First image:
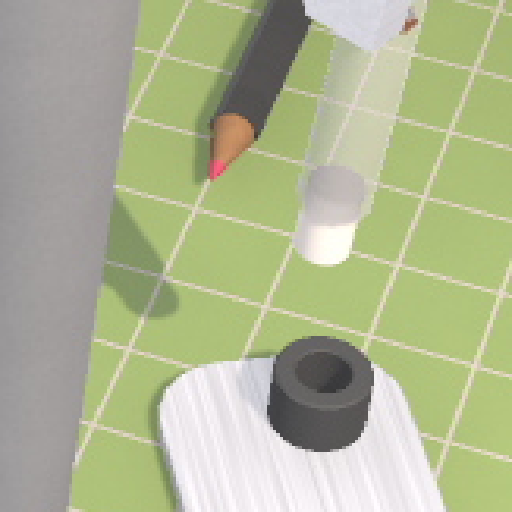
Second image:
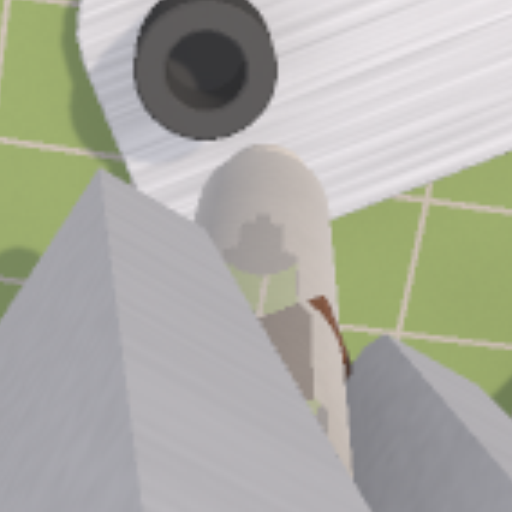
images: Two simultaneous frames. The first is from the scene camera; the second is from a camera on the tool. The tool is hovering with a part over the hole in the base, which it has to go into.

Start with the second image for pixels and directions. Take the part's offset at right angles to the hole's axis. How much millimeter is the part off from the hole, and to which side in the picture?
4.6 mm to the right

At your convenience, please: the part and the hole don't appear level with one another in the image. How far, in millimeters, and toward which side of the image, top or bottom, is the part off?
Toward the bottom, 3.2 mm

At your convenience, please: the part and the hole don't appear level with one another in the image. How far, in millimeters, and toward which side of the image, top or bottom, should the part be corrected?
Toward the top, 3.2 mm

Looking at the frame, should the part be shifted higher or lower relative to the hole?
Higher

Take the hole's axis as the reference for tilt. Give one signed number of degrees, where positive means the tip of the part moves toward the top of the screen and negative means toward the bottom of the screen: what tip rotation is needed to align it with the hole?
5

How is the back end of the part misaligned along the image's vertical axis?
Tilted up

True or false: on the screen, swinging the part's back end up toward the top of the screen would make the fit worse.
True

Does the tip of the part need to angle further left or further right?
Further left
